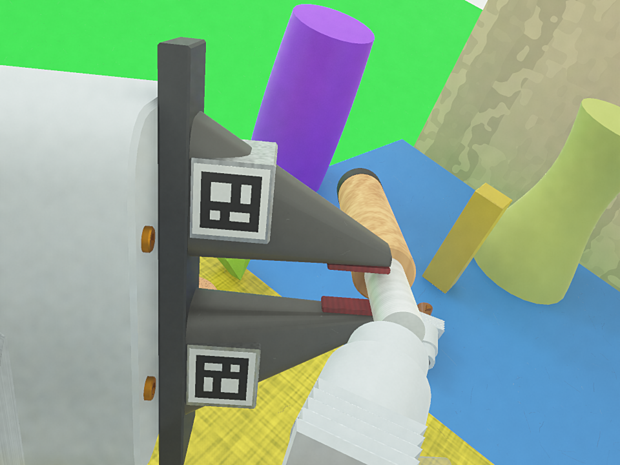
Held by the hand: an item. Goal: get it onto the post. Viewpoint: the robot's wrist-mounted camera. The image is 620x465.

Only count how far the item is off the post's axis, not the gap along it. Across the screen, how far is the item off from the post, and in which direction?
3.9 mm to the left
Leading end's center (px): (387, 356)
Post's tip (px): (401, 332)
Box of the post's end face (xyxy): [377, 311, 425, 352]
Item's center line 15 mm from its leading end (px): (368, 406)
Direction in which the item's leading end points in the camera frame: [0.34, -0.37, 0.86]
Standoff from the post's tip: 6.9 mm
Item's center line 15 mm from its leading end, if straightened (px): (399, 408)
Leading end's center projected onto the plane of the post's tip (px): (382, 336)
